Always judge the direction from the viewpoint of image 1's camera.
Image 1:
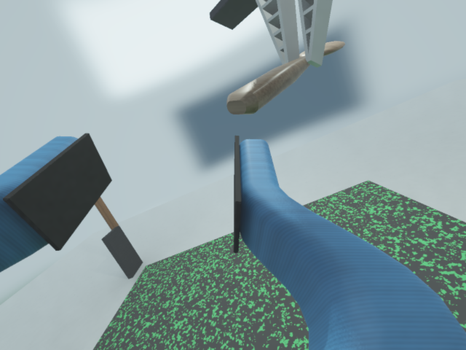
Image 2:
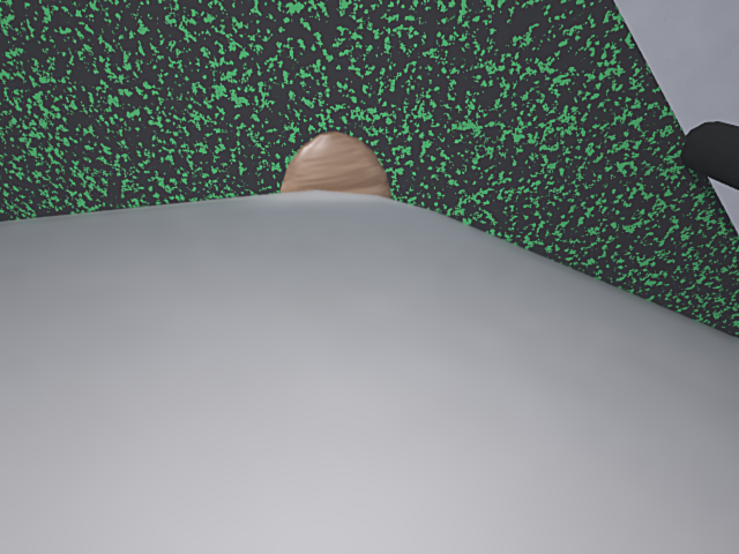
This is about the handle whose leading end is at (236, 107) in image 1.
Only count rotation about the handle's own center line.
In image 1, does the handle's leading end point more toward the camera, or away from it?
toward

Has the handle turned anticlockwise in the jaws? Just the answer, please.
no
